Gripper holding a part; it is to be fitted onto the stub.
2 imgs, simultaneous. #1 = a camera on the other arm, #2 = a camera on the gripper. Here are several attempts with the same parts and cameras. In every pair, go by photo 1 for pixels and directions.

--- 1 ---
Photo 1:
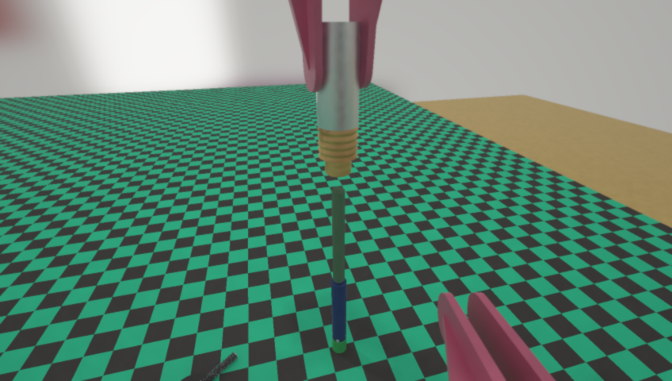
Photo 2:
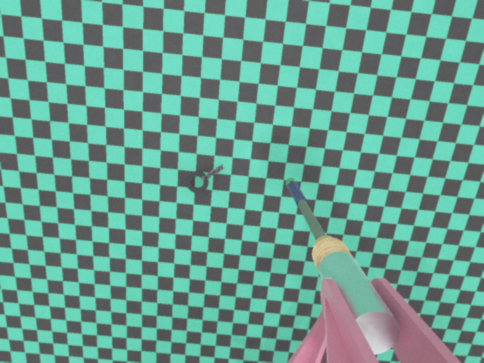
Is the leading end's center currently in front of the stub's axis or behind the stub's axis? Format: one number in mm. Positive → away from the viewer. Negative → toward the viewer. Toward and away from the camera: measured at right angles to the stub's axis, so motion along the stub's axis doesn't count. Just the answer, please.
0.0
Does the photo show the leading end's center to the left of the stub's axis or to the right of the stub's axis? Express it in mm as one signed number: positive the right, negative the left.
0.0
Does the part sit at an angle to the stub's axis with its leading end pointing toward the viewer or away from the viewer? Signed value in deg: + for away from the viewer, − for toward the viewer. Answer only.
0
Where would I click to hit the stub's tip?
[338, 188]
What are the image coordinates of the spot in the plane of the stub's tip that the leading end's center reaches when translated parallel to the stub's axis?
[338, 188]

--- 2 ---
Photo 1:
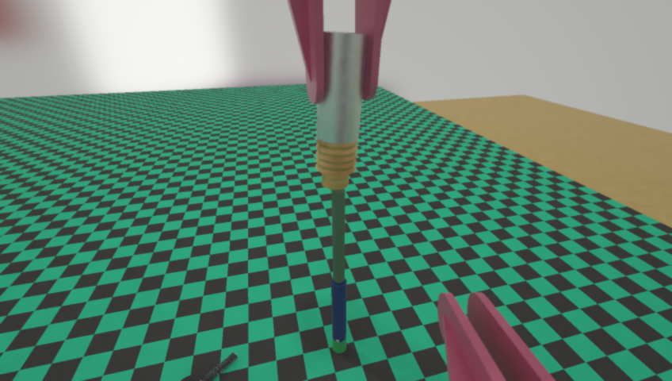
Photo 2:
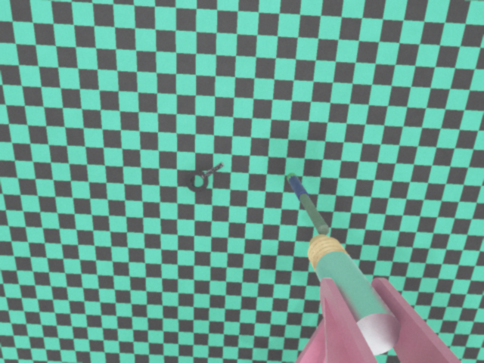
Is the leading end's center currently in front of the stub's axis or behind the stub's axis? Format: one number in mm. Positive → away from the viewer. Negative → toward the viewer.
-5.7
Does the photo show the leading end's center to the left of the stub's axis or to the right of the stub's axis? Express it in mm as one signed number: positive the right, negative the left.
-1.5
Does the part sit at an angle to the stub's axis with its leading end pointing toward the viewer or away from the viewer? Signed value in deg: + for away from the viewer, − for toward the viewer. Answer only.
0
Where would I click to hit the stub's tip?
[338, 188]
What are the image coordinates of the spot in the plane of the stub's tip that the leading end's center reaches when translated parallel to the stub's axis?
[335, 194]

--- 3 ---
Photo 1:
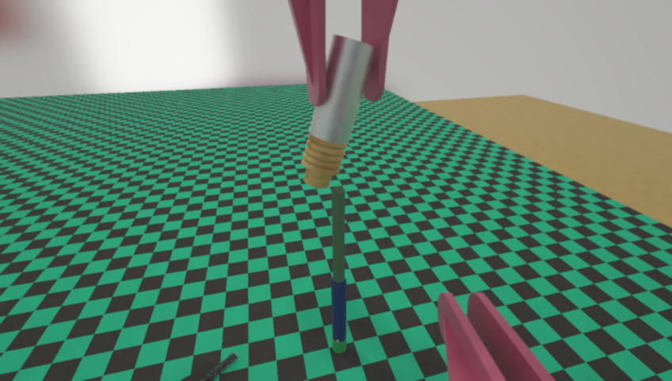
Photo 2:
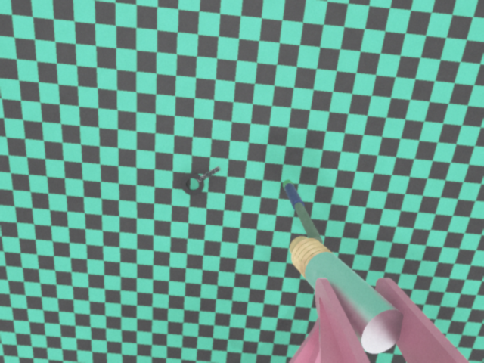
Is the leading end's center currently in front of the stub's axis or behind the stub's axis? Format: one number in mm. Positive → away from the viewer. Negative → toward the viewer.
-2.6
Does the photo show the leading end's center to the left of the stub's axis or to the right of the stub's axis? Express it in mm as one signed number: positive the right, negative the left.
-10.0
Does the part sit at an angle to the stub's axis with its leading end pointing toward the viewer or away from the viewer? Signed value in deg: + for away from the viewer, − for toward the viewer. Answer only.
-5
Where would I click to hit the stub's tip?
[338, 188]
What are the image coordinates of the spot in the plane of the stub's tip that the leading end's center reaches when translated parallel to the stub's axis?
[316, 191]
